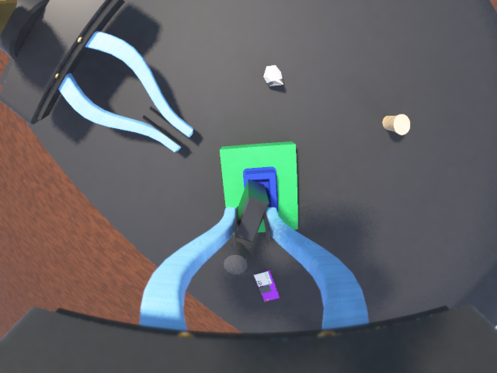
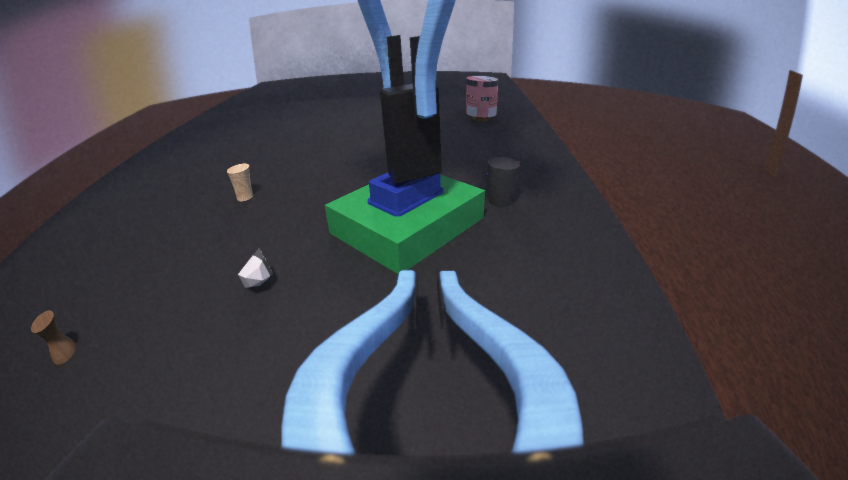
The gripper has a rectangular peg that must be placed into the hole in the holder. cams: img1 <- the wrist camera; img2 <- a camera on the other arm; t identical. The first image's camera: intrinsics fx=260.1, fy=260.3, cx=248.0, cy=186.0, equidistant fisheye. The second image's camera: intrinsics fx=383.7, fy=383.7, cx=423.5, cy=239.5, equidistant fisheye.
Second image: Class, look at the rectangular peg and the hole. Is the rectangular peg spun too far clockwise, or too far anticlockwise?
clockwise
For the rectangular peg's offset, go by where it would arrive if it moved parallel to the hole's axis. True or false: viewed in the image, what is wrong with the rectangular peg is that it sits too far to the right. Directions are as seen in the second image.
True
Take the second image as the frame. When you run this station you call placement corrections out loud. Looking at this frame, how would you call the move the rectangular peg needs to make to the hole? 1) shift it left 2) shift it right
1
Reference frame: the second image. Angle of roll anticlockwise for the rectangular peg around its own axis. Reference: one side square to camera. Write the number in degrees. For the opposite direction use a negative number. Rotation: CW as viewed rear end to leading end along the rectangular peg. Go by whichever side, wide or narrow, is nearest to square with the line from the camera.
21
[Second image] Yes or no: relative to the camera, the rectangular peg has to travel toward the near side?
No
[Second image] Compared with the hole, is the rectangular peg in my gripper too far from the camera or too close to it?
It's too close to the camera.
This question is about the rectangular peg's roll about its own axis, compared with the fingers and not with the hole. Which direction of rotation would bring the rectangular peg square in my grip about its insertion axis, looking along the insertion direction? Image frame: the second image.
Counterclockwise
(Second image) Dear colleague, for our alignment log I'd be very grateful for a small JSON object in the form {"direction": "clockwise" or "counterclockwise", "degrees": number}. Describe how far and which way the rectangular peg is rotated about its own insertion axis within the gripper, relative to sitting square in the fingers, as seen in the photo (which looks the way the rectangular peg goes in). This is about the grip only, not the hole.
{"direction": "clockwise", "degrees": 20}
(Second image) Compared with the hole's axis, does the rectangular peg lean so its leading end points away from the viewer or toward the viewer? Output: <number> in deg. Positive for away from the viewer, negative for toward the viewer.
1
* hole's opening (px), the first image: [261, 196]
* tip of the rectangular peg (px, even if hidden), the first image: [250, 197]
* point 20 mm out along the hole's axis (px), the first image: [262, 204]
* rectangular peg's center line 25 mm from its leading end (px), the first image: [250, 206]
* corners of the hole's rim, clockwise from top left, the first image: [251, 180], [269, 179], [271, 212], [254, 213]
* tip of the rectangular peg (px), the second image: [415, 175]
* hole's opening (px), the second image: [405, 175]
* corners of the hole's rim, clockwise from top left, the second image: [379, 180], [413, 165], [429, 171], [396, 187]
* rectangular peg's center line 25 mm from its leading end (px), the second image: [412, 135]
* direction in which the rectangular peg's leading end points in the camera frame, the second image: [0.05, 0.81, 0.58]
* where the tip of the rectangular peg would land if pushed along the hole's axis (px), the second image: [415, 180]
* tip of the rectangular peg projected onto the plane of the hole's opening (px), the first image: [250, 196]
